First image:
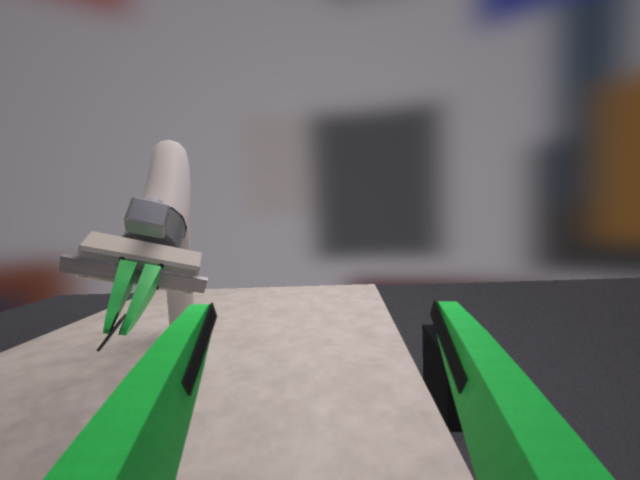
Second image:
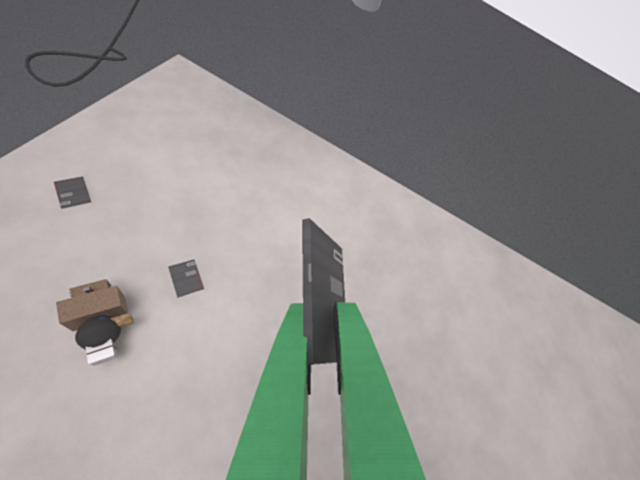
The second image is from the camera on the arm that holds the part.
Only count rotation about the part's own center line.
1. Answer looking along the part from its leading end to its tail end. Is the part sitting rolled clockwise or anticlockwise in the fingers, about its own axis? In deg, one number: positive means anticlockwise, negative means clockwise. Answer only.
-21

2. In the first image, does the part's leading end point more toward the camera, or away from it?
toward
